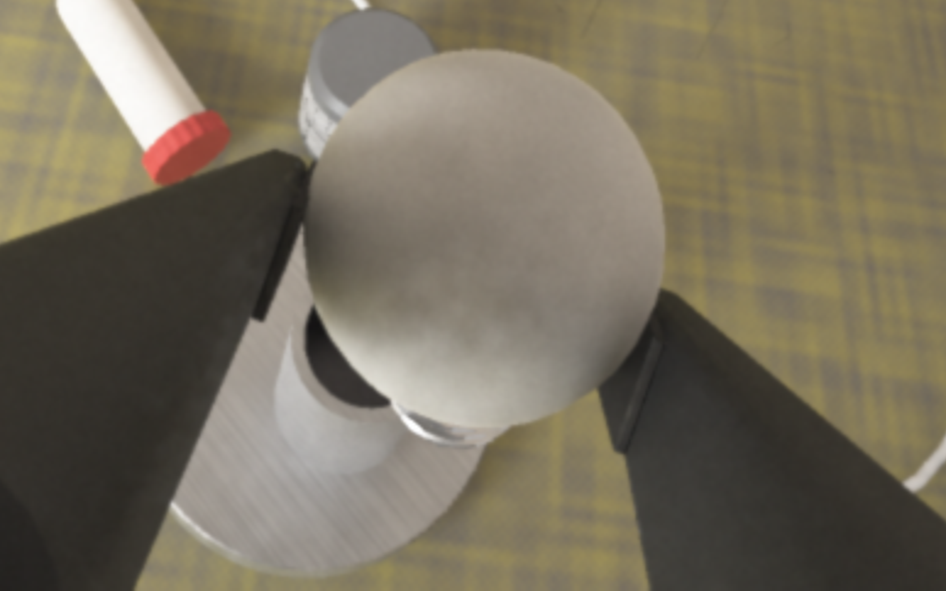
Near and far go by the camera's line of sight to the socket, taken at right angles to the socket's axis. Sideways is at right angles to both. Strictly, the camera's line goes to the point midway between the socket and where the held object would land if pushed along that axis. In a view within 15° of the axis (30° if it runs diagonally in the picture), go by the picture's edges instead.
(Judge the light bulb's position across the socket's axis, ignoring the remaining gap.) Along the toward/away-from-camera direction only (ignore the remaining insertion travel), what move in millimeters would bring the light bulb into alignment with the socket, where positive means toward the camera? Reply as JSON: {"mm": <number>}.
{"mm": -9}
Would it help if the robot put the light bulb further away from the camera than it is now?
Yes
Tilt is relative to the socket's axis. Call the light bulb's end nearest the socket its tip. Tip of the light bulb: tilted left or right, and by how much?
Right by 8°
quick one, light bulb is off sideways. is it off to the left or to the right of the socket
to the right
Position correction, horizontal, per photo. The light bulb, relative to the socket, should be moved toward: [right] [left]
Left
